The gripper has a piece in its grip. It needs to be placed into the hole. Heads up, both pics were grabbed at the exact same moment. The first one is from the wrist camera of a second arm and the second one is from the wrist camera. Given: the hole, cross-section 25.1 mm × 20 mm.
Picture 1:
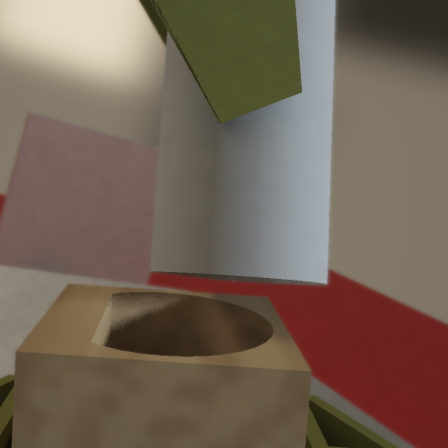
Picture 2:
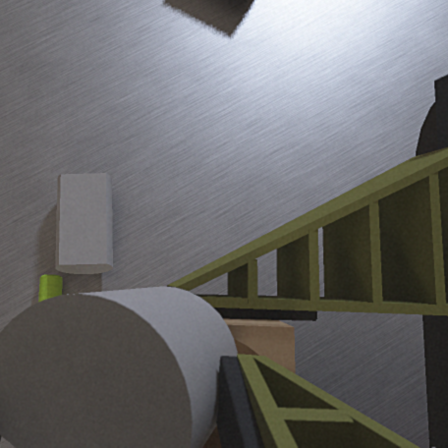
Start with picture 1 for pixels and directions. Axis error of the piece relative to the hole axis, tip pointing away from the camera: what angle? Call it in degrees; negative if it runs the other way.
-14

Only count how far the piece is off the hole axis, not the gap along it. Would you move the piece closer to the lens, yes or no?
Yes

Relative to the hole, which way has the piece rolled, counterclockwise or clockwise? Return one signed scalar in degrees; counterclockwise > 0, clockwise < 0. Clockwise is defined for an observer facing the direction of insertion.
-29

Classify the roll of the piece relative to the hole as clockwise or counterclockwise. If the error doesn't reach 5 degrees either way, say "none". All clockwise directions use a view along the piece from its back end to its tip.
Clockwise

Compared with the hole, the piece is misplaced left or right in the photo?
Right

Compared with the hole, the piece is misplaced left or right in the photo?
Right
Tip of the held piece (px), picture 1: (232, 278)
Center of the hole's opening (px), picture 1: (166, 318)
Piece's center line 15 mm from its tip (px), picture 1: (238, 165)
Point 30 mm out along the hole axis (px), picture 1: (182, 60)
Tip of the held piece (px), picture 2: (164, 361)
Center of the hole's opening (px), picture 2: (208, 412)
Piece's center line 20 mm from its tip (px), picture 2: (129, 382)
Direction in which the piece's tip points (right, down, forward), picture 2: [0.30, 0.18, 0.94]
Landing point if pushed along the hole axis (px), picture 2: (163, 358)
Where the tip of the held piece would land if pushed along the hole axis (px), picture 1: (230, 306)
